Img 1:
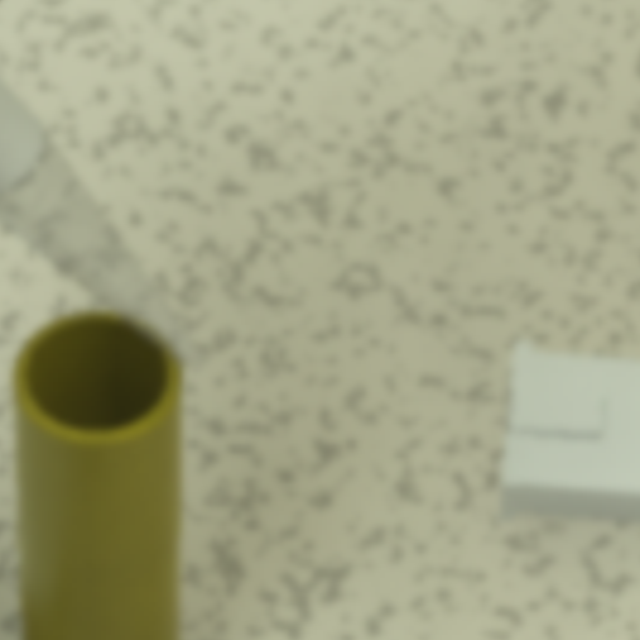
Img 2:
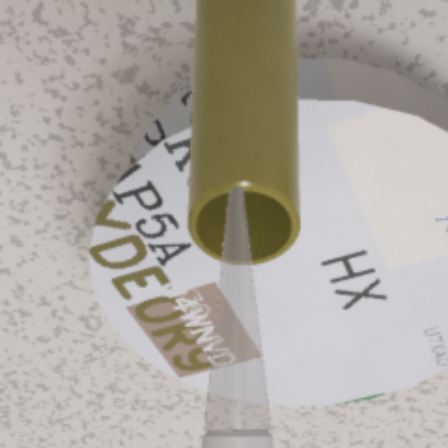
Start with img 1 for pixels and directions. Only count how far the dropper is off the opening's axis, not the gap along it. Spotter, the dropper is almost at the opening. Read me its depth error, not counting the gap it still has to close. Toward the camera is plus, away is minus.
+0.9 mm
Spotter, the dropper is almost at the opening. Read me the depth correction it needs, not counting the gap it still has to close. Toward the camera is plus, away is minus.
-0.9 mm
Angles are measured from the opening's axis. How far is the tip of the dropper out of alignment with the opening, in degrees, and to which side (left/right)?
34 degrees, right
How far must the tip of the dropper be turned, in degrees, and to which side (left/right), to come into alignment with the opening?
34 degrees, left
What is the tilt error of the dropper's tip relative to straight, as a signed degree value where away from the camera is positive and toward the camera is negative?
-7°
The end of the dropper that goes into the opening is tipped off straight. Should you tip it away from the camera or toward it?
away
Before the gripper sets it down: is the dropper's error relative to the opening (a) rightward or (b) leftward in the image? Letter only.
a
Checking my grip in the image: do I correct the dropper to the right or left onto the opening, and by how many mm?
Left, 10.8 mm
